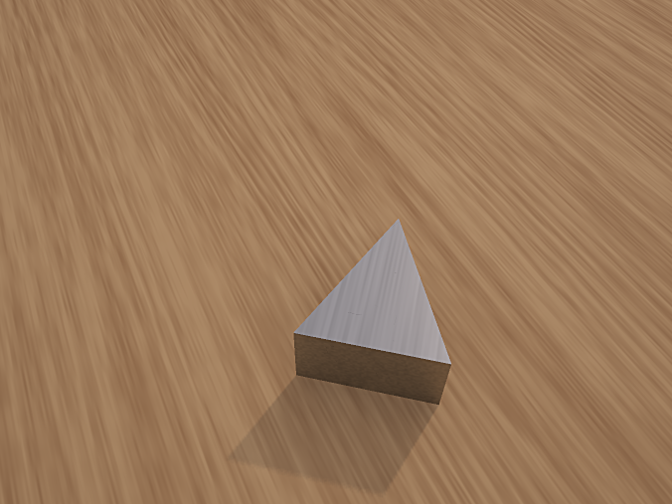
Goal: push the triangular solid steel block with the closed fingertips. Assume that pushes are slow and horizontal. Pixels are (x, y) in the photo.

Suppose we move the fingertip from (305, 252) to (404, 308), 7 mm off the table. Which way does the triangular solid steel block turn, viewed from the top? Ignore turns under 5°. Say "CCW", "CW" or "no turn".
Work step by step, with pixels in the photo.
In the photo, it goes mostly right.
The center of mass is at (378, 322). Projected to the push's height, it's at (377, 328).
The push's line passes above the center of mass.
Pushing right, above the center of mass, turns it clockwise.
Answer: CW
